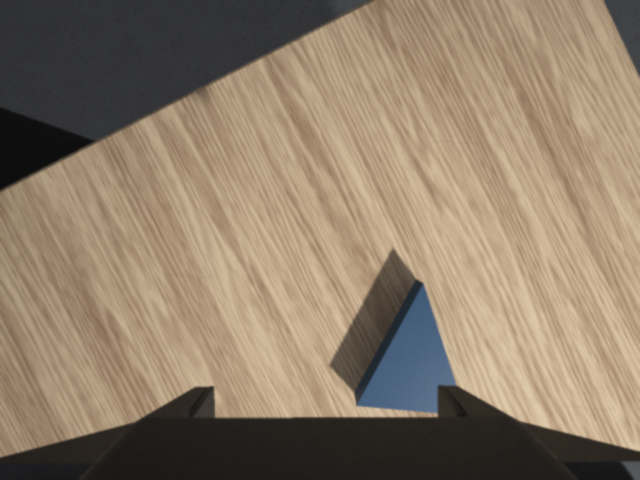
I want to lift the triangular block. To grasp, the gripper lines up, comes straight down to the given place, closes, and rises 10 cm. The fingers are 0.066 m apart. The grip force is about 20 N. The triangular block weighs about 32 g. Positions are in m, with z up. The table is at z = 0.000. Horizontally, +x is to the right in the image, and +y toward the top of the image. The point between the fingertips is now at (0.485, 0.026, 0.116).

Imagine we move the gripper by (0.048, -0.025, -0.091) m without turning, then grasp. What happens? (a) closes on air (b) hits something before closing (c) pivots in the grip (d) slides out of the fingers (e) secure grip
a

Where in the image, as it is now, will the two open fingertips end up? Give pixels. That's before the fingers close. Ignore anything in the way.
(355, 380) and (487, 379)
